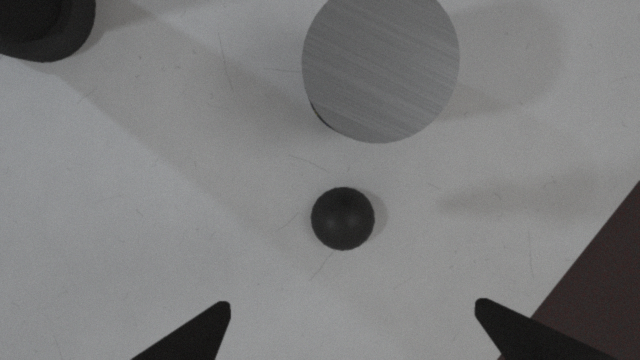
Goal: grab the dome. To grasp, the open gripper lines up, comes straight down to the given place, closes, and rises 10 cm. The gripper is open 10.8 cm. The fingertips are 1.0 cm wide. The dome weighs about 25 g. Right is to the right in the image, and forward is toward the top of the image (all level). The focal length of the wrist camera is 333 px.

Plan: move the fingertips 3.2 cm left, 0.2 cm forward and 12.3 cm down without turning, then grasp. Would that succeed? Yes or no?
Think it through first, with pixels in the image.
Open fingertips: (229, 222) and (363, 221)
Their height above the table: 1.4 cm
Way in: a finger hits the dome at (365, 227).
Answer: No
